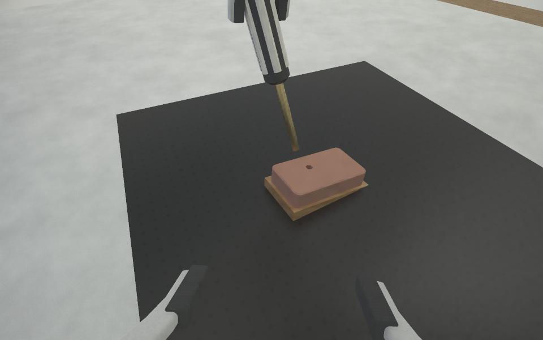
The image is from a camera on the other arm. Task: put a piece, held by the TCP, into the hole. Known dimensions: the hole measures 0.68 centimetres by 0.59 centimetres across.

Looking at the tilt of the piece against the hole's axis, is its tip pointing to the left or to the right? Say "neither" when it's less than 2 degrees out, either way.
Right
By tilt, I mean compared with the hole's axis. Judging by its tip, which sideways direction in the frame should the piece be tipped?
Left
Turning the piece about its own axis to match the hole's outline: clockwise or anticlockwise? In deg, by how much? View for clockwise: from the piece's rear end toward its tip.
Unclear from this view: probably between 2 degrees anticlockwise and 56 degrees anticlockwise. A closer look or another angle would help.
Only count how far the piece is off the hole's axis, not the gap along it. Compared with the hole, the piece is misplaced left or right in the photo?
Left
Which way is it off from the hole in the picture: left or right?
Left
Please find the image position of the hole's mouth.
[309, 167]
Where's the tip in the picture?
[296, 149]
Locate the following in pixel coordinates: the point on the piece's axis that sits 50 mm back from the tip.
[282, 96]
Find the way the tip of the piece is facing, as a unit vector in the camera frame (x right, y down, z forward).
[0.26, 0.77, 0.58]
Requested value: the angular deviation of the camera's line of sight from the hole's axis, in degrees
54 degrees
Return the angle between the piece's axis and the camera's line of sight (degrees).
57 degrees
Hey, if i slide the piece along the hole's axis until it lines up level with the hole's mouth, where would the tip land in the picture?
[293, 165]
